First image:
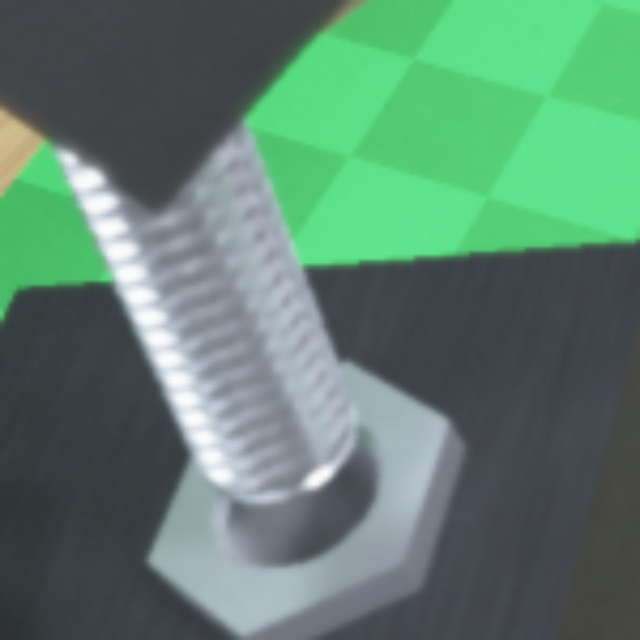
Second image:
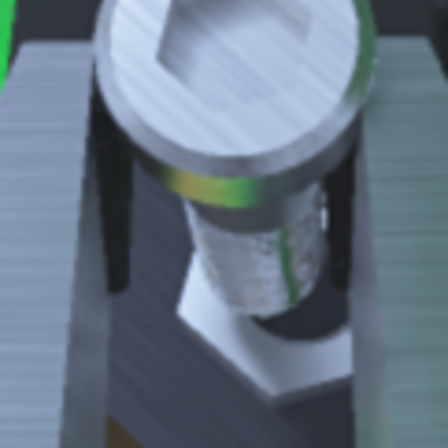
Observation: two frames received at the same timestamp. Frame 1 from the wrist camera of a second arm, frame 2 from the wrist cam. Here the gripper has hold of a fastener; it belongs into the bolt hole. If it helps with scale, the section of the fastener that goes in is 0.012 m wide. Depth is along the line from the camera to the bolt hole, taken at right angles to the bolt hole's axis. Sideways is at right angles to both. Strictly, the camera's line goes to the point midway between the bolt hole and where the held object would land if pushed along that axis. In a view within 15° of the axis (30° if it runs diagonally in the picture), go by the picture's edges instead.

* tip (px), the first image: (280, 446)
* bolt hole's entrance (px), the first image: (297, 491)
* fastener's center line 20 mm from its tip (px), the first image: (193, 238)
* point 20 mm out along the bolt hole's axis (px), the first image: (173, 322)
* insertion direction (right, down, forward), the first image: [0.37, 0.64, 0.67]
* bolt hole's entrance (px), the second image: (301, 279)
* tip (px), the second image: (260, 257)
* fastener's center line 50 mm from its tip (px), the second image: (241, 101)
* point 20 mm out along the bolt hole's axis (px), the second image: (306, 197)
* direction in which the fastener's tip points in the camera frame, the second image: [0.08, 0.42, 0.90]
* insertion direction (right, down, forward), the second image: [0.05, 0.57, 0.82]
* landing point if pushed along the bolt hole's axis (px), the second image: (260, 290)
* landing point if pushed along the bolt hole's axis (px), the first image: (330, 514)

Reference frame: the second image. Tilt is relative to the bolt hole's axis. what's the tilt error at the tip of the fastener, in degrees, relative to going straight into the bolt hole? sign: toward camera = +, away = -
-9.7°

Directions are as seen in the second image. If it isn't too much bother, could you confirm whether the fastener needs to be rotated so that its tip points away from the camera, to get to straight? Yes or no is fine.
No

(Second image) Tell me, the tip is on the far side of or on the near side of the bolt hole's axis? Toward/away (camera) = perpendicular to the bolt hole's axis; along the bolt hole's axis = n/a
near side

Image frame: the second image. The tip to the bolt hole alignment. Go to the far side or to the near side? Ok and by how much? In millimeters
far side, 1 mm
